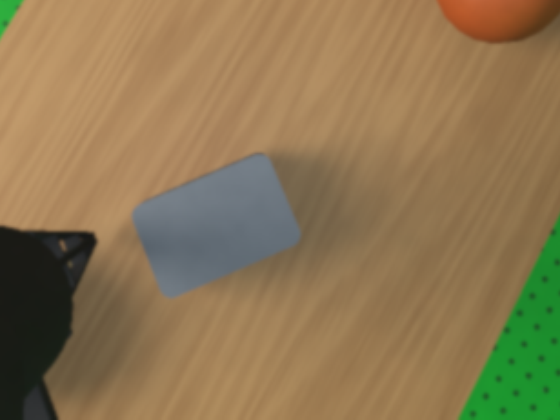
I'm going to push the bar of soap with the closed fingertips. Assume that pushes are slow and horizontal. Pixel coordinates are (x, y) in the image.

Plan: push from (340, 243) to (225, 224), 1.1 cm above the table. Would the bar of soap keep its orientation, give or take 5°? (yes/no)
yes
